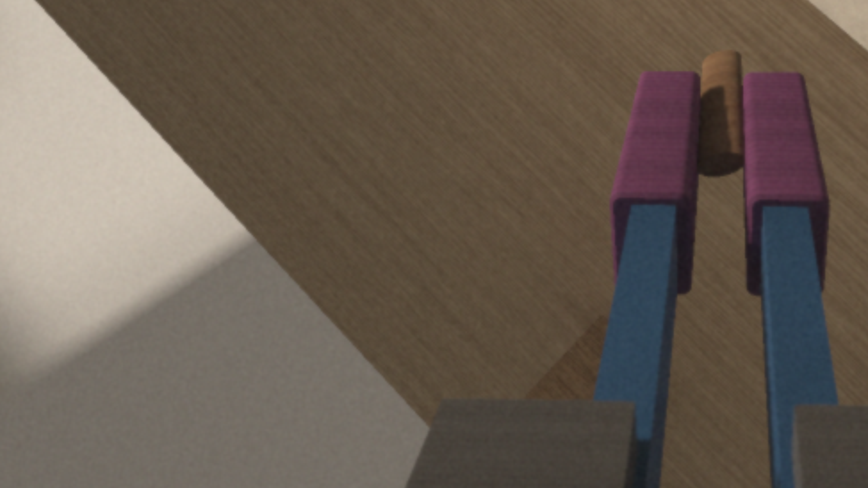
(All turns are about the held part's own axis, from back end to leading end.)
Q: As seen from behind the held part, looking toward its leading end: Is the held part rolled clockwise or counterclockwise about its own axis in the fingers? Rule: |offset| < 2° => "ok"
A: Counterclockwise
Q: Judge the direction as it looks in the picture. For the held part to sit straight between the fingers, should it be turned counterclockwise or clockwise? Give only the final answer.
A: Clockwise
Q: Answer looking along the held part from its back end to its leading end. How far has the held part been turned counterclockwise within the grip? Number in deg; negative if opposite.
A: 17
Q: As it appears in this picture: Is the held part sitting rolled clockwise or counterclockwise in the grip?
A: Counterclockwise
